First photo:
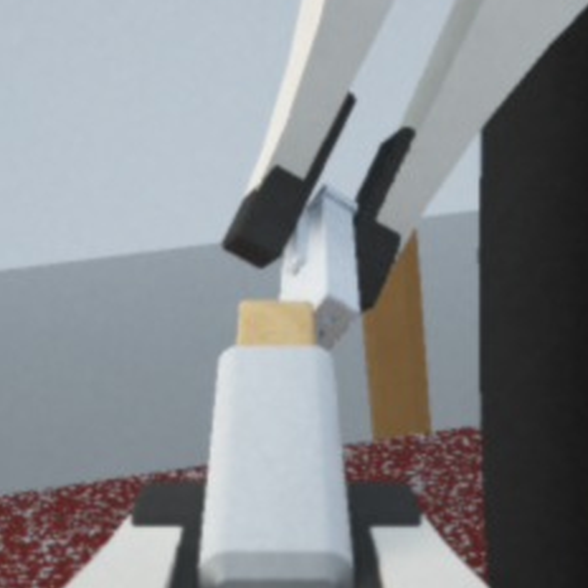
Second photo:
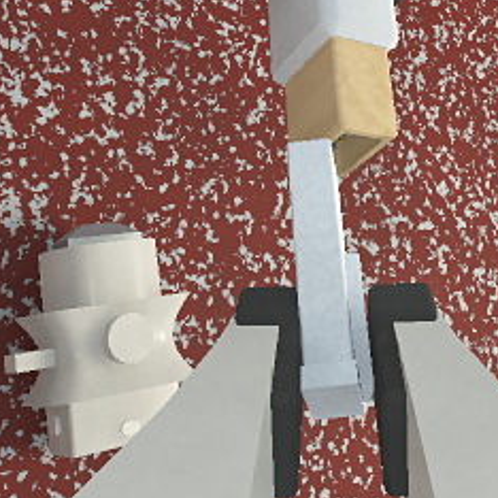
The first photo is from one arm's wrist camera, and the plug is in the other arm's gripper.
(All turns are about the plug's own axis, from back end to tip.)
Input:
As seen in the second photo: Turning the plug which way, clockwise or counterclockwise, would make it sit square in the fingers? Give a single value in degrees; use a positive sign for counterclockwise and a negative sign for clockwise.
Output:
-4
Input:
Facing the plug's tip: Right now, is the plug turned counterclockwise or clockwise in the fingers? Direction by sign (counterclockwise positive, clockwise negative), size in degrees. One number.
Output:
-4
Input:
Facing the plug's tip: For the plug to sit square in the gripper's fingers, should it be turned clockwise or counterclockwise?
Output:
counterclockwise
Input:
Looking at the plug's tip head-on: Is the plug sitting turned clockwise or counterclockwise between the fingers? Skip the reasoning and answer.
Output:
clockwise
